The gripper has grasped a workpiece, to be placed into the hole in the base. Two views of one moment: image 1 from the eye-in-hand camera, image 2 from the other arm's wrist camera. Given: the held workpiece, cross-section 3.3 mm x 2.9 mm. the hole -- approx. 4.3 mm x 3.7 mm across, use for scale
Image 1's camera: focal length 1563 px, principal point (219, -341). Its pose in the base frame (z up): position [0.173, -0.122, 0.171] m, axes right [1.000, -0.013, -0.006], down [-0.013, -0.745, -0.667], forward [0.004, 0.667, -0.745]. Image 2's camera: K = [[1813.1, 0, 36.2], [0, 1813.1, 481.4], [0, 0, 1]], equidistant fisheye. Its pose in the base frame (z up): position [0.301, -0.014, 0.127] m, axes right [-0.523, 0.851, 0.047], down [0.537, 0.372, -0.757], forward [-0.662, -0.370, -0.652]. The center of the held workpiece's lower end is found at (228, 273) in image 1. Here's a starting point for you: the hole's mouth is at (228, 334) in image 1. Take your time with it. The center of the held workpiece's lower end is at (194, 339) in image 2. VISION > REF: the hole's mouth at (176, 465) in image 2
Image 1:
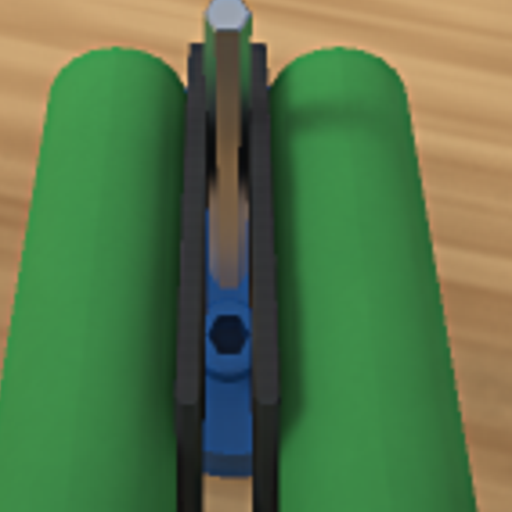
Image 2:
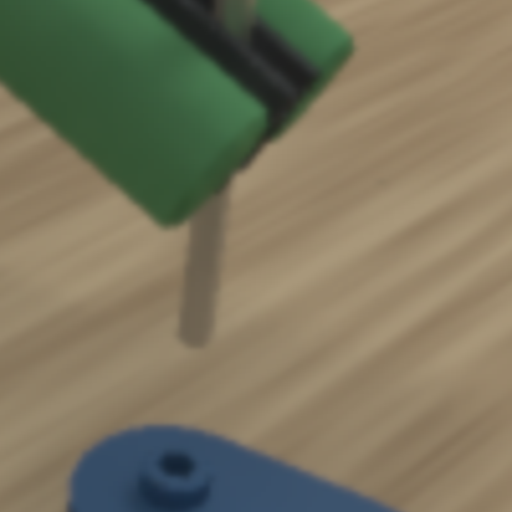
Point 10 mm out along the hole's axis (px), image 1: (228, 298)
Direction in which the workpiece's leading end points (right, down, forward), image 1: [0.01, 0.67, 0.75]
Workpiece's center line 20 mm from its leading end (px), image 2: (216, 156)
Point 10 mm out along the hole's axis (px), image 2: (186, 385)
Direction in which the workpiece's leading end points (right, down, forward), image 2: [-0.05, 0.76, 0.65]
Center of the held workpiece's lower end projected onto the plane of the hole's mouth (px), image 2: (178, 466)
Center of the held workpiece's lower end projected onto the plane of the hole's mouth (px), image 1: (228, 332)
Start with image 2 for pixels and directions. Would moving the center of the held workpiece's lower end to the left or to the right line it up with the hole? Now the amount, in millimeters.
0 mm
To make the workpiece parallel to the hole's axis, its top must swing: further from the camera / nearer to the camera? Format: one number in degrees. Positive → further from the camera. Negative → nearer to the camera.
0
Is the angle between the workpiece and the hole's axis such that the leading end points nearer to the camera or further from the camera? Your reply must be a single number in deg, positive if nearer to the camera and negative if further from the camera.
0
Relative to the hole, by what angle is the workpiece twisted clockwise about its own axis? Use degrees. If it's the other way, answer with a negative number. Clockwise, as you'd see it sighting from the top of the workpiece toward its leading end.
1
